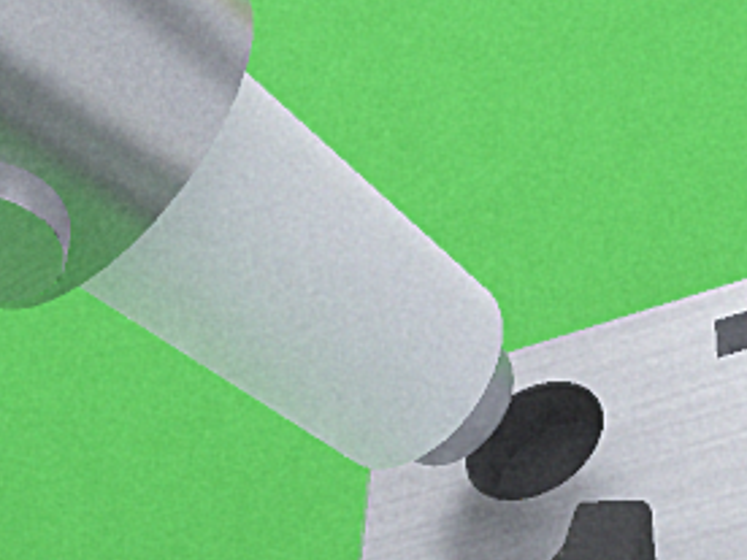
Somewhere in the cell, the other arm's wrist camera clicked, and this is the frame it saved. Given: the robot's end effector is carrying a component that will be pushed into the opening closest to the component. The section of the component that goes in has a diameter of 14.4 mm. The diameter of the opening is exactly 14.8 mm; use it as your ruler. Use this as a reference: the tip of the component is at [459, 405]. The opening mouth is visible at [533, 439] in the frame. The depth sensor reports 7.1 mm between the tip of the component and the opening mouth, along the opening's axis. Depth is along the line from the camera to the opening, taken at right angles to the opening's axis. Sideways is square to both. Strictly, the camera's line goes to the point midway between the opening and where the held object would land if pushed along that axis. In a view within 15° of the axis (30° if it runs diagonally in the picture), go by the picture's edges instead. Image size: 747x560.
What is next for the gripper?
Tilt the component's rear end 13.5 degrees to the right, pivoting on its leading end. Shift the component 4.1 mm to the right and 2.6 mm toward the viewer. Then guide it straight in.
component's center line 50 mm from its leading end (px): [50, 94]
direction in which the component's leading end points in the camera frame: [0.55, 0.44, 0.71]
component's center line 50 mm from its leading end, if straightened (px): [167, 1]
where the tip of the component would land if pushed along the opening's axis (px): [491, 449]
